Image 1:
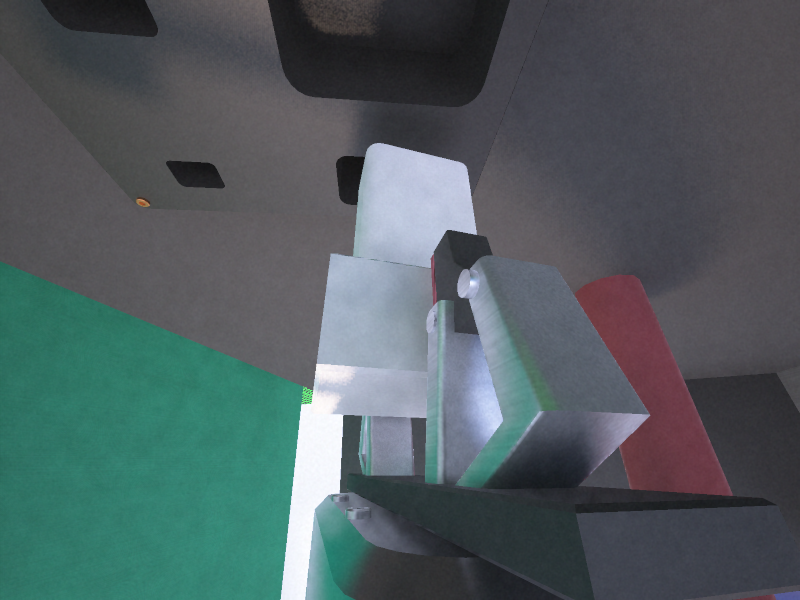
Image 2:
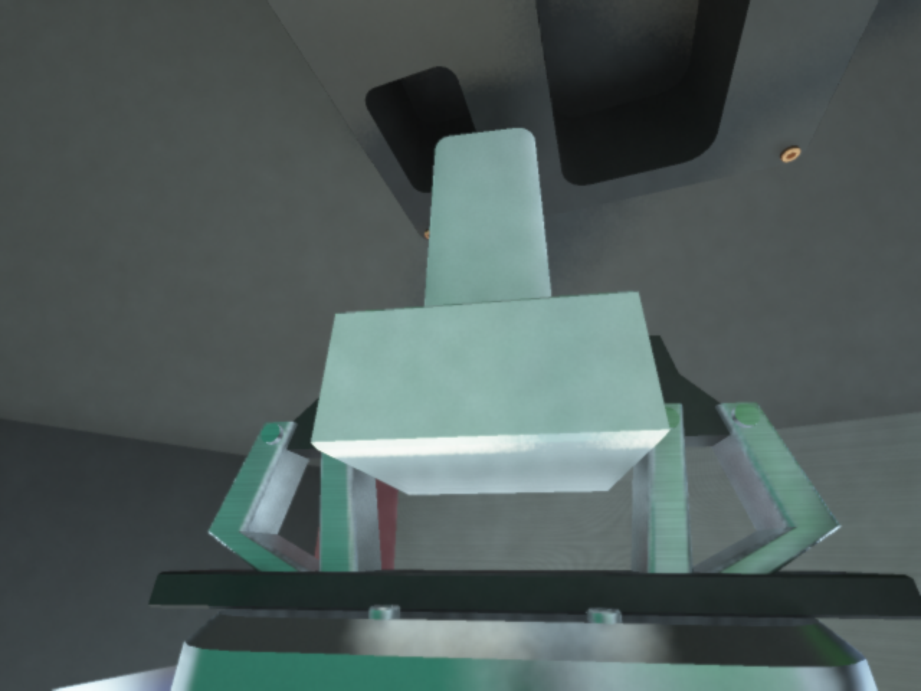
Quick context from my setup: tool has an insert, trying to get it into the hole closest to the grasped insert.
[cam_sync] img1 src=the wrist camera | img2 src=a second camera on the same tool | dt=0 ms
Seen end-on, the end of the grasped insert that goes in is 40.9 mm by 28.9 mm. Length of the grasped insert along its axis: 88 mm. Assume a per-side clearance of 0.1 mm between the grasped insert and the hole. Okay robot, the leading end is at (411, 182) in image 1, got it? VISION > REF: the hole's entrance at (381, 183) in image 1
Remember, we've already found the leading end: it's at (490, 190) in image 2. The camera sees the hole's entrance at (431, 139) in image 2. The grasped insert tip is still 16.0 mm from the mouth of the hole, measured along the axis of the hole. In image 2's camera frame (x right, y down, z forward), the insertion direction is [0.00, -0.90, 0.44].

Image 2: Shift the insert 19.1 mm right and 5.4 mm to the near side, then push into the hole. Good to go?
Not yet. That move goes the wrong way. Swing the insert's rear end 2° to the far side, pivoting on its leading end. Roll it 10° counterclockwise, as seen from its rear end. Shift the insert 19.1 mm left and 5.4 mm to the near side. Then push it straight in.
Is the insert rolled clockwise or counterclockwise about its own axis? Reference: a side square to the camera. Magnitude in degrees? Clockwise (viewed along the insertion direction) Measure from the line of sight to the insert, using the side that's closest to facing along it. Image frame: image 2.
5° counterclockwise
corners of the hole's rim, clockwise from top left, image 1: (334, 155), (428, 160), (419, 207), (340, 204)
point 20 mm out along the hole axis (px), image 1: (381, 215)
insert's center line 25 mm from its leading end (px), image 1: (412, 229)
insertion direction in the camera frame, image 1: [-0.03, -0.89, 0.46]
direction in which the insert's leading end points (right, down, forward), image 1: [0.00, -0.88, 0.47]
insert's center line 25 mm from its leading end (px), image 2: (491, 250)
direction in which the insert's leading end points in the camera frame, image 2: [0.00, -0.88, 0.47]
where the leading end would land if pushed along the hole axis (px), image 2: (489, 155)
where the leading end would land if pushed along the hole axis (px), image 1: (409, 156)
